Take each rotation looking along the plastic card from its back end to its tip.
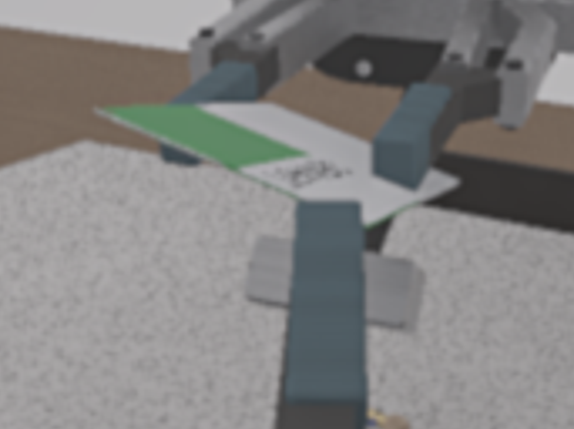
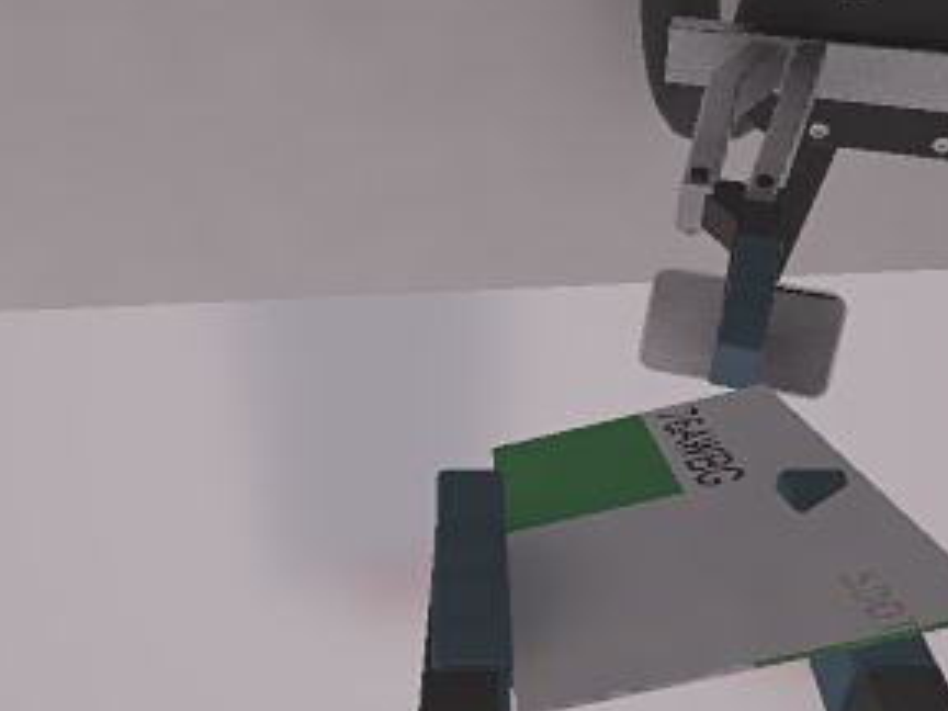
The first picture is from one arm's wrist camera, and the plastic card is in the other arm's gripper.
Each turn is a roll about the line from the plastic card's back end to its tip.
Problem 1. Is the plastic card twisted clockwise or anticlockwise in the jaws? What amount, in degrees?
14 degrees anticlockwise
